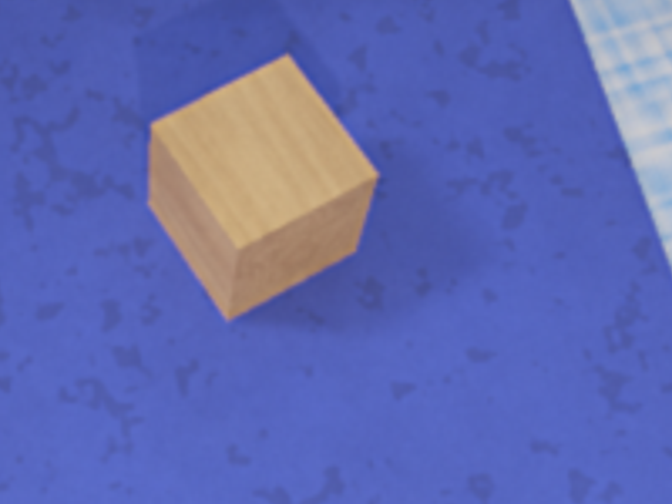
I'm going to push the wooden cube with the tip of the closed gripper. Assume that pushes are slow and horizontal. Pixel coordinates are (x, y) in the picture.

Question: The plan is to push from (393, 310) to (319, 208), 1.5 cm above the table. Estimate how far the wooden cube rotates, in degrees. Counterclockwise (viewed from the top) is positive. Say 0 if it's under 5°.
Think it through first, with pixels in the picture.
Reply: In the picture, it goes mostly up.
The center of mass is at (257, 190).
The push's line passes right of the center of mass.
Pushing up, right of the center of mass, turns it counterclockwise.
Answer: 15
